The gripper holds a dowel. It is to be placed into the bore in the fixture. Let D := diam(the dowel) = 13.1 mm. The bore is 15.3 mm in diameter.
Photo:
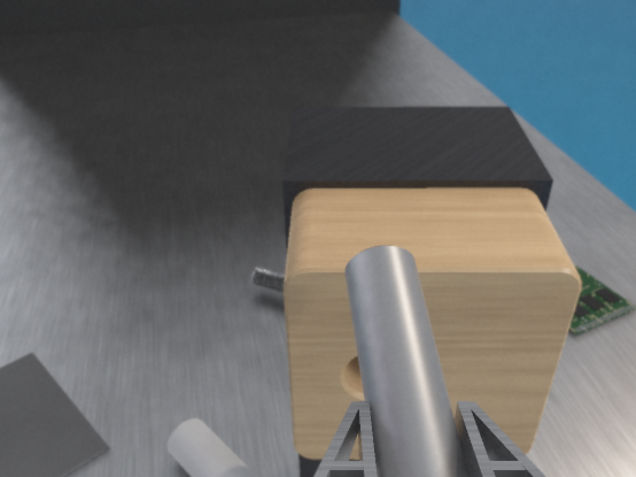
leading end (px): (379, 264)
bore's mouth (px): (375, 377)
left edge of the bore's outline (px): (344, 379)
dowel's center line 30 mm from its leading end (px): (410, 417)
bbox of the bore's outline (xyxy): [344, 354, 407, 398]
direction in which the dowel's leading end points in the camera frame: [-0.11, -0.80, 0.59]
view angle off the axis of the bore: 47 degrees
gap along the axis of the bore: 13 mm
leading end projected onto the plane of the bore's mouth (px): (375, 227)
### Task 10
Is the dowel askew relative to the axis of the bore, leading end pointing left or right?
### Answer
left
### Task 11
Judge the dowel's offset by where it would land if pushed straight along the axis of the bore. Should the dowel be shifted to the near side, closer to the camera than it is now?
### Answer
No
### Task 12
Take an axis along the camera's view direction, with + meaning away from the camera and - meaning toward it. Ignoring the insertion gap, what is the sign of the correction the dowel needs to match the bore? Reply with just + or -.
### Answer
+
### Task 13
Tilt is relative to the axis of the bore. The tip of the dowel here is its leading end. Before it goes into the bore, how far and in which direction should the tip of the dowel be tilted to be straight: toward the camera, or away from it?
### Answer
17° away from the camera
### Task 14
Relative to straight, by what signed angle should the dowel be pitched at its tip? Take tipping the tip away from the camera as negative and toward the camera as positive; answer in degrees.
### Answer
-17°
